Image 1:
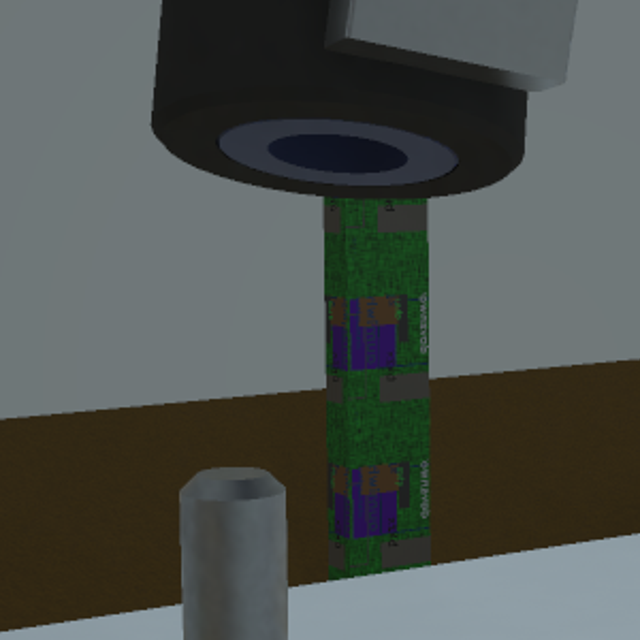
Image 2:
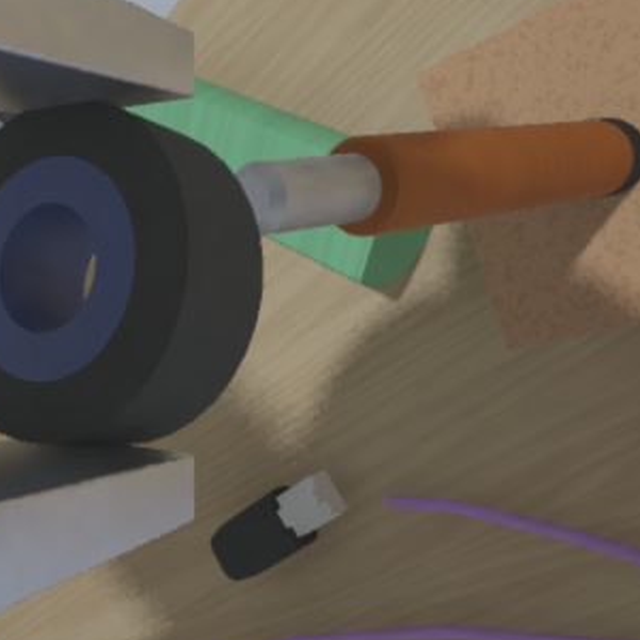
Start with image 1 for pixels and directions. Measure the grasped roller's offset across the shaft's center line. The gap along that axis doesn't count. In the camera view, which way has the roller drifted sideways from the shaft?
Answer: To the right
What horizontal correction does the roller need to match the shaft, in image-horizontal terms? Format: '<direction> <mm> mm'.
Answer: left 8.7 mm
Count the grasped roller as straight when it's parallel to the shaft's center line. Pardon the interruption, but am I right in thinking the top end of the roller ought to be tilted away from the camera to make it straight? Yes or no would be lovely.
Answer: No
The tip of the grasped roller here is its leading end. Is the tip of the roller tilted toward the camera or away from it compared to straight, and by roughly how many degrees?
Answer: Toward the camera, 17.2°
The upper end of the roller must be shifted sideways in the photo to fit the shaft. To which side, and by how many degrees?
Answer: Left, 5.3°
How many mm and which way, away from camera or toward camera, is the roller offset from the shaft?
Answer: 3.9 mm toward the camera.
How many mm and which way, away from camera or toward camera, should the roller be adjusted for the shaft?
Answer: 3.9 mm away from the camera.
